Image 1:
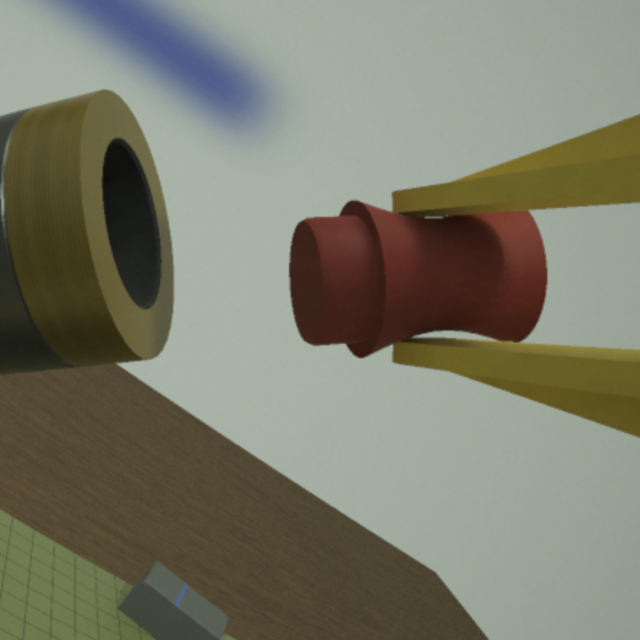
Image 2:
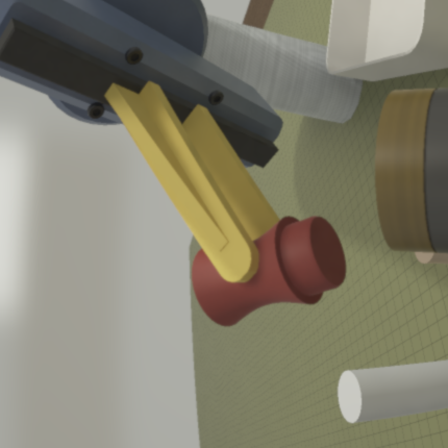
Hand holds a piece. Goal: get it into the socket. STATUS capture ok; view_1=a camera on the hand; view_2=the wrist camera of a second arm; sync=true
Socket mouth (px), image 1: [134, 223]
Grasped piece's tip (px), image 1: [304, 281]
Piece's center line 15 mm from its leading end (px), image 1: [415, 275]
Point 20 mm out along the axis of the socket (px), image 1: [319, 191]
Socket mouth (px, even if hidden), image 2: [398, 170]
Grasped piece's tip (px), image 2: [329, 250]
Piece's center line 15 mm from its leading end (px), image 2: [269, 270]
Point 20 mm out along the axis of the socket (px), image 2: [300, 170]
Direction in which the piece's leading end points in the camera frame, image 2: [0.86, -0.35, -0.38]
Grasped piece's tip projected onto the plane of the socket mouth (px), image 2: [404, 255]
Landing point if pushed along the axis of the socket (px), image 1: [180, 299]

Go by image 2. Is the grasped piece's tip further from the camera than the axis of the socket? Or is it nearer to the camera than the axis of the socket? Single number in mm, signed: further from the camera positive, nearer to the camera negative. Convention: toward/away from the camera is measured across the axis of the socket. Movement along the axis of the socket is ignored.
6.4

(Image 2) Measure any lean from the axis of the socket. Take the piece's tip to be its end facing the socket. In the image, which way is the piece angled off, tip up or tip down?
Tip up

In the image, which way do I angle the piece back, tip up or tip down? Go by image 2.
Tip down

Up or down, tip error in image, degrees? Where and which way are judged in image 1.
Up 6°
